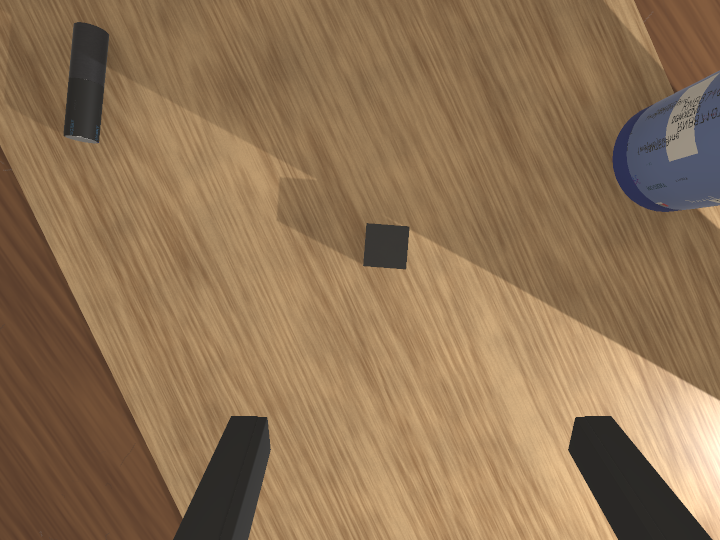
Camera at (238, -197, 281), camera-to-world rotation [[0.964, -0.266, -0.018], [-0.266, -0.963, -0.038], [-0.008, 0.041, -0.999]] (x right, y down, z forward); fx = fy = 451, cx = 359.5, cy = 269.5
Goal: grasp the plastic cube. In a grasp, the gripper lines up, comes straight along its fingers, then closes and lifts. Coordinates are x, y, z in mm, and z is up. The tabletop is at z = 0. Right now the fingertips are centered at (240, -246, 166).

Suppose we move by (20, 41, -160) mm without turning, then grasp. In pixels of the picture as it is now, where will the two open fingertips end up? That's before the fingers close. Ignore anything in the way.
(337, 255) and (465, 255)

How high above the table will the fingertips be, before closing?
6 mm

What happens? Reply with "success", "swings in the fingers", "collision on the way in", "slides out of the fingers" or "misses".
success

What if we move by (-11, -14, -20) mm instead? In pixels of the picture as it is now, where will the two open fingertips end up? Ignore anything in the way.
(262, 459) and (517, 459)
